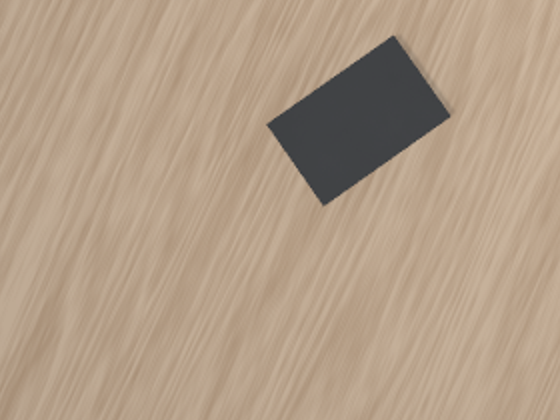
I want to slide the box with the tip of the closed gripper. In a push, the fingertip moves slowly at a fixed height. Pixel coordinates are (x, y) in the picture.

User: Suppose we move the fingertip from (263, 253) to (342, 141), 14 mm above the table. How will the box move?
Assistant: It slides along with almost no turn.

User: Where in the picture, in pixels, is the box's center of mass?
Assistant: (358, 119)

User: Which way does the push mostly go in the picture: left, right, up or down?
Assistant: up
